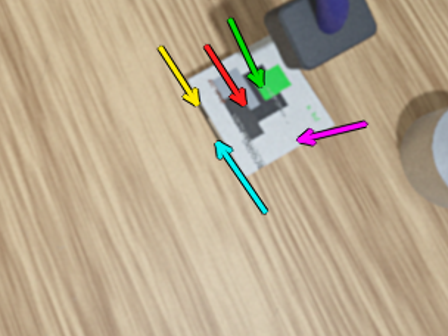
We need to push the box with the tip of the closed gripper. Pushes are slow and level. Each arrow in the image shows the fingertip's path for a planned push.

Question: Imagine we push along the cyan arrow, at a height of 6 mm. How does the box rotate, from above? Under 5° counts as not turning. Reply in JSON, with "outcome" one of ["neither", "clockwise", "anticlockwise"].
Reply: {"outcome": "clockwise"}

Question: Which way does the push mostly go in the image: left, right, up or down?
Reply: up

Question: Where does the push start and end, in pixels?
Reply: From [264, 211] to [218, 143]
